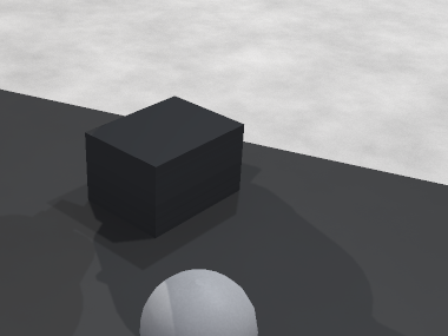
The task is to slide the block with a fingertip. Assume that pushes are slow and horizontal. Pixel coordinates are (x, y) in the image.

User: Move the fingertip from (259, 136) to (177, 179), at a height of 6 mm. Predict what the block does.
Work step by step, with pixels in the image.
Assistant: In the image, it goes mostly left.
The center of mass is at (165, 162). Projected to the push's height, it's at (165, 184).
The push's line passes through the center of mass.
Pushing left, through the center of mass, slides it with almost no turn.
Answer: It slides along with almost no turn.
